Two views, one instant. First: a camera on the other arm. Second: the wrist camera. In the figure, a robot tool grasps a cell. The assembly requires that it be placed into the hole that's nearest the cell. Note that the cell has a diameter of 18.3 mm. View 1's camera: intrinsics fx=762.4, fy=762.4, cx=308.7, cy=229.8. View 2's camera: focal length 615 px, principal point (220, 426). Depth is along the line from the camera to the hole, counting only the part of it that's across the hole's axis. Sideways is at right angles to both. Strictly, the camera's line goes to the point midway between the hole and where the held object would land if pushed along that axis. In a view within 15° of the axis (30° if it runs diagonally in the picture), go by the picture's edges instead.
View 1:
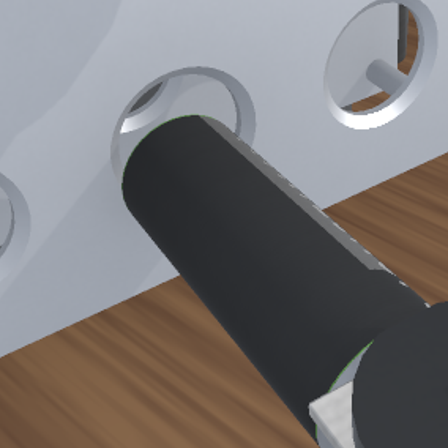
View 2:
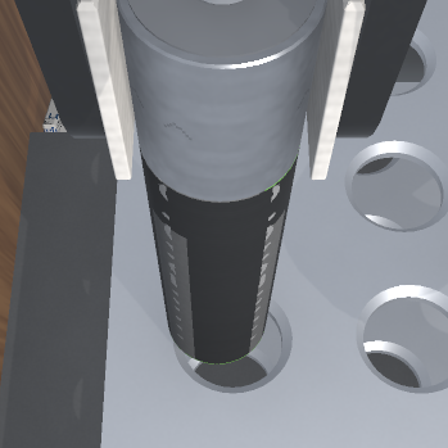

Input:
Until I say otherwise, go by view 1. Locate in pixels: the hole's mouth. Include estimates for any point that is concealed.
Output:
(186, 141)

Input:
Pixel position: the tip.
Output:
(181, 172)

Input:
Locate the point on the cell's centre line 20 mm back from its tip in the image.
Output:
(253, 247)

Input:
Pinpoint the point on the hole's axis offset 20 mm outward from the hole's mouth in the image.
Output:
(255, 213)

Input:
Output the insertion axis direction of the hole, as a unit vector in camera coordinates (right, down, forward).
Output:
[-0.53, -0.53, 0.66]

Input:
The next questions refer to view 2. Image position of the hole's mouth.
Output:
(232, 337)

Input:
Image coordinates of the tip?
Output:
(216, 319)

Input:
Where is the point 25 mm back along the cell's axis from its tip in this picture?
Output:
(217, 243)

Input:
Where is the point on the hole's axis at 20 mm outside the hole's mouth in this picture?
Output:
(235, 281)

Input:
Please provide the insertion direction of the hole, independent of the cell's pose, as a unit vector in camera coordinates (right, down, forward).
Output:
[0.00, 0.30, 0.95]

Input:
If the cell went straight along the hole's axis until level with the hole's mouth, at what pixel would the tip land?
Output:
(216, 325)

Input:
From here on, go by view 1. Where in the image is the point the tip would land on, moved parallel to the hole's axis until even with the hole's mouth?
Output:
(174, 164)

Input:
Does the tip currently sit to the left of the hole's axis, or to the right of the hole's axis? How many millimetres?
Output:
3.6 mm left

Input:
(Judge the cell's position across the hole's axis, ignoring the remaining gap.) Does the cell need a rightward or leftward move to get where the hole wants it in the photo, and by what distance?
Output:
Rightward, 3.6 mm

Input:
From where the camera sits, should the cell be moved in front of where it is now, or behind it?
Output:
in front

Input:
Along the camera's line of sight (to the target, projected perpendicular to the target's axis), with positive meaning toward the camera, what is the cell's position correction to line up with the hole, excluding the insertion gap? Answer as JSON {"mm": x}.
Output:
{"mm": 1.7}

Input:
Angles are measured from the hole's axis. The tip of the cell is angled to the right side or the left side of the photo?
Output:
It is angled to the left side.

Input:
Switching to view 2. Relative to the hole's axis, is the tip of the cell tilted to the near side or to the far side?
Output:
far side

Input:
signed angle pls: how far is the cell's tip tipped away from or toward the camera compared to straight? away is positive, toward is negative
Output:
+2°

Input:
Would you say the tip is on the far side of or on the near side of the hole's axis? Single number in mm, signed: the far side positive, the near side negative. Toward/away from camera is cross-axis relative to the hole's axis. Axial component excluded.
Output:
2.5

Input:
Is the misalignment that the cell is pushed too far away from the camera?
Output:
Yes
